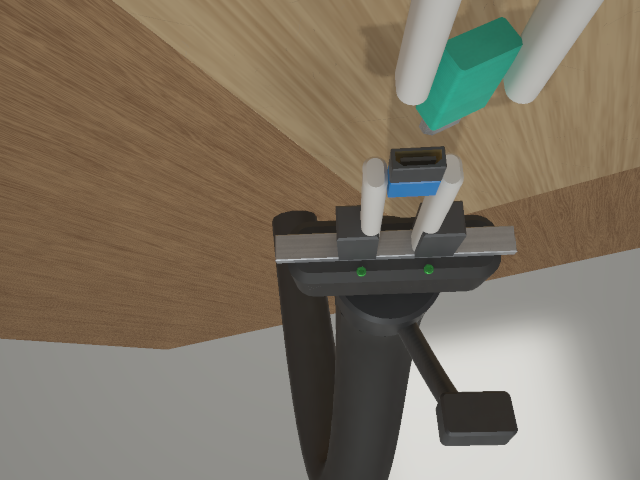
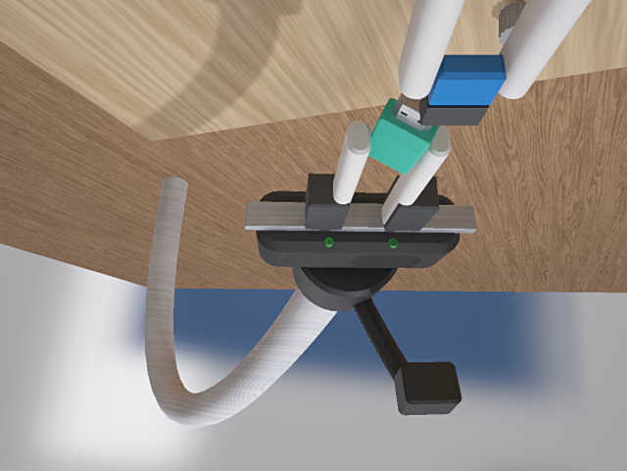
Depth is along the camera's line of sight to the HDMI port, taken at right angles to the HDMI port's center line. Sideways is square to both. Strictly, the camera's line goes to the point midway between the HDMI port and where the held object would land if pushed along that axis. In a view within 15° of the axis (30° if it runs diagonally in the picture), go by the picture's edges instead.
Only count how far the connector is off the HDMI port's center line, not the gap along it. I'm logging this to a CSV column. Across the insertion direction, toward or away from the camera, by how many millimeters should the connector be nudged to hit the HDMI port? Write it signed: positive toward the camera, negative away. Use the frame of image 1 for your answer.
9.4

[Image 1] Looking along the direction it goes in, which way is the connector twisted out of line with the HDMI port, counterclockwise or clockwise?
It's twisted 27° counterclockwise out of line.

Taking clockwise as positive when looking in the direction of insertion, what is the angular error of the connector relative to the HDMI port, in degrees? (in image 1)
-27°

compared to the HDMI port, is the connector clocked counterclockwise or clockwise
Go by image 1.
counterclockwise

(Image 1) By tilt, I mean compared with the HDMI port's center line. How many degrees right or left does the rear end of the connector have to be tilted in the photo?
6° left.

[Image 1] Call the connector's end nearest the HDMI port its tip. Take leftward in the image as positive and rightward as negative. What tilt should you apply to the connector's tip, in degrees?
-6°

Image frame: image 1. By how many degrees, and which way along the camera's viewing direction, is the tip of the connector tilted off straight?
4° toward the camera

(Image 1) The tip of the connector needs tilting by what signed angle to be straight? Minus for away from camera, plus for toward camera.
-4°

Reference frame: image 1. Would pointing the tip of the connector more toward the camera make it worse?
Yes

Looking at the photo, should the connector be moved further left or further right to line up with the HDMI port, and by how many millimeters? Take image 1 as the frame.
Further left, 3.7 mm

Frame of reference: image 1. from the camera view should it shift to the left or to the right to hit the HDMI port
to the left
